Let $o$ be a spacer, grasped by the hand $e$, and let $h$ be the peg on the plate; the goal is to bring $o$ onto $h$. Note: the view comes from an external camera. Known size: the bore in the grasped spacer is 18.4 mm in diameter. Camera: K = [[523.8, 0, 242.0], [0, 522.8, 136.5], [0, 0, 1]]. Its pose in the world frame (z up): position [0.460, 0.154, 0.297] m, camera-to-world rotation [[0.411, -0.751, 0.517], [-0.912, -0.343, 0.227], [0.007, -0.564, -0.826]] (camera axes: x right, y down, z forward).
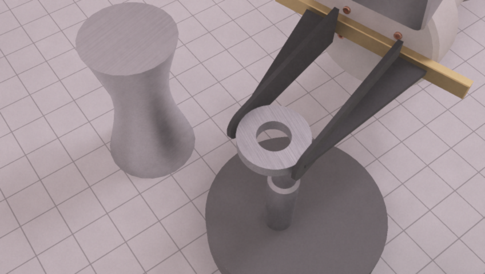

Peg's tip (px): [284, 177]
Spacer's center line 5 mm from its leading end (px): [273, 138]
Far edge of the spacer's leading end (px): [277, 113]
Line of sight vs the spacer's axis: 31°
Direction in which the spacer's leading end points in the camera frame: [0.00, 0.53, 0.85]
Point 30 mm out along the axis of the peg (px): [288, 146]
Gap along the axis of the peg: 11 mm
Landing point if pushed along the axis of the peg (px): [272, 154]
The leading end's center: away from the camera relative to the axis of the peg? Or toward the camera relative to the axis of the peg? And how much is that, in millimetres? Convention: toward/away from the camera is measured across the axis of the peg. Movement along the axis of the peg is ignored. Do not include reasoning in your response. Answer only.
Away, 13 mm
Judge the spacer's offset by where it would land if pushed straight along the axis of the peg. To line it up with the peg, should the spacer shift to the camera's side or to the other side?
the camera's side
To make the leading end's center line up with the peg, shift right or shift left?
Right
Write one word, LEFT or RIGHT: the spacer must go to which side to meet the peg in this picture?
RIGHT
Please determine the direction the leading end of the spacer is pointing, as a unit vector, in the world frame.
[0.04, 0.02, -1.00]
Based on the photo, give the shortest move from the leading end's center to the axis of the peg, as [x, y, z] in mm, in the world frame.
[-10.5, -11.1, 0.0]
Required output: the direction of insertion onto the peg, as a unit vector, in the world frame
[0.00, 0.00, -1.00]
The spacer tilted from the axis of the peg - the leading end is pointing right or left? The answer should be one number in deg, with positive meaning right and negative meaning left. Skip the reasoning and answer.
0
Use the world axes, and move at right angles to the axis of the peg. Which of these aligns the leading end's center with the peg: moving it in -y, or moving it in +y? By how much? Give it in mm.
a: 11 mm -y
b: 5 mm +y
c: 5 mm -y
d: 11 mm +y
a
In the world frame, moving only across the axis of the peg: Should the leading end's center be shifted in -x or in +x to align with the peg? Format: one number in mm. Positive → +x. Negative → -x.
-10
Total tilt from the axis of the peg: 3°
